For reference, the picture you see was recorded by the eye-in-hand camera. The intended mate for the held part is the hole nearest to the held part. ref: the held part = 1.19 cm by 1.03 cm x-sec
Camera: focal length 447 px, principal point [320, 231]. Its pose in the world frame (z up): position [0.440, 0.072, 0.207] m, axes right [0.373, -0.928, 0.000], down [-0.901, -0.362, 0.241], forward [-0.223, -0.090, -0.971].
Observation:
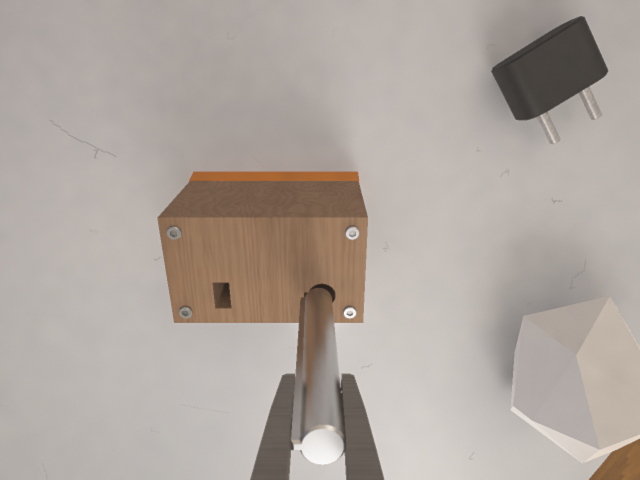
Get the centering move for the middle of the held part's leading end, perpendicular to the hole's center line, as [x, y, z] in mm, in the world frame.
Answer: [0.8, -1.1, 0.1]
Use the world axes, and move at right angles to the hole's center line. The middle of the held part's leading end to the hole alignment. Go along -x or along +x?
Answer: +x
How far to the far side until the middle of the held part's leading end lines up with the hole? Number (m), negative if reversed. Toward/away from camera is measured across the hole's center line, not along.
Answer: -0.0004
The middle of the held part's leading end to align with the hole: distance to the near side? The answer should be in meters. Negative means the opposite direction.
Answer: 0.0004
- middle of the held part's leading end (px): [318, 299]
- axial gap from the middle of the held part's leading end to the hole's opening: 0.0023 m
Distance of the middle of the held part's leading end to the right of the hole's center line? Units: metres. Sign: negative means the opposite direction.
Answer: -0.0013
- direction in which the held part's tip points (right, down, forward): [-0.02, -0.27, 0.96]
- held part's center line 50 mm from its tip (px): [320, 376]
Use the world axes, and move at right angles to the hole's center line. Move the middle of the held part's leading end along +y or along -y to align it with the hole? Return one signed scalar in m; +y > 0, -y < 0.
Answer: -0.0011
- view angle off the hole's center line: 32°
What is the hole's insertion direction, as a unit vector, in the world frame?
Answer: [0.16, 0.06, -0.99]
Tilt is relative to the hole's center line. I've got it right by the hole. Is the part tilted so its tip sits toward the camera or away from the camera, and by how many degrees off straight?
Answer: Tip away from the camera, 8°
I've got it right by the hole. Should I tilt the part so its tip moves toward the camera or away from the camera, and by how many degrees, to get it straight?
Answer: Tip toward the camera, 8°
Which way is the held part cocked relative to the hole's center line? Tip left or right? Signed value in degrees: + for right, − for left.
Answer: -1
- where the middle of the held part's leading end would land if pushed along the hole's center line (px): [318, 296]
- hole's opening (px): [321, 295]
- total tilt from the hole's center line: 8°
